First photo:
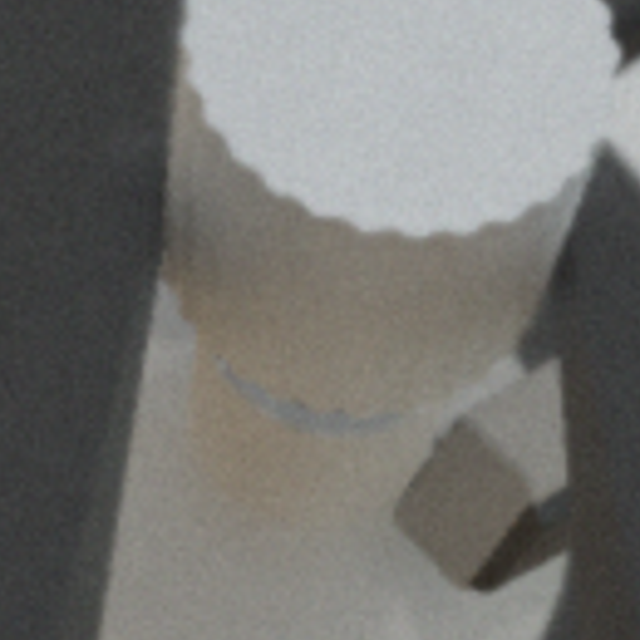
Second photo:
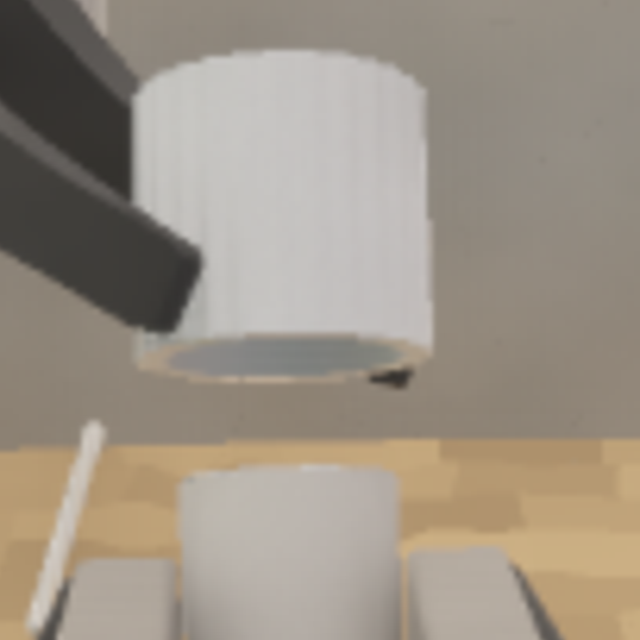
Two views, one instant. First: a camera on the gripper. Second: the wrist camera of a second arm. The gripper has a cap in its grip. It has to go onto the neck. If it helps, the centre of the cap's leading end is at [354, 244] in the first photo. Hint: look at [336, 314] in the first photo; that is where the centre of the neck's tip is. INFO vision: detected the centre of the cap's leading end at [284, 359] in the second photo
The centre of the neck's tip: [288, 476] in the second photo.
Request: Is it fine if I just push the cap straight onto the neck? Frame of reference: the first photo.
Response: Yes. It's lined up and straight, so push it straight on.
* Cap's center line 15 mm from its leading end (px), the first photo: [383, 126]
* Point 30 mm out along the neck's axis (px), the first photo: [394, 86]
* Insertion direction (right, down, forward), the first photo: [-0.16, 0.45, 0.88]
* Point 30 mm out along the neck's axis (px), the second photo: [278, 146]
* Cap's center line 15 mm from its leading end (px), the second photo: [280, 195]
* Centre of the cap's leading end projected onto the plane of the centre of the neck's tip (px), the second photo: [288, 476]
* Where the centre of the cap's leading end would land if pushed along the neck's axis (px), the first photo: [335, 315]
